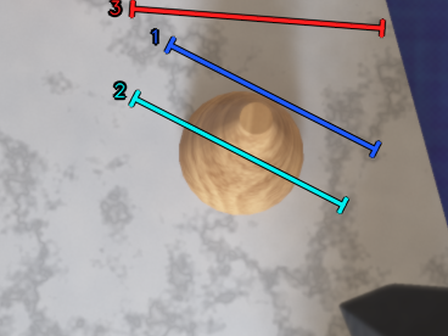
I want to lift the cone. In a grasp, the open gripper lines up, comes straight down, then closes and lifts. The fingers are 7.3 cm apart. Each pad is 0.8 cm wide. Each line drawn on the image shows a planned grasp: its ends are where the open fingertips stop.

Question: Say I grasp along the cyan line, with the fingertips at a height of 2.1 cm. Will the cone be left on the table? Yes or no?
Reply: No
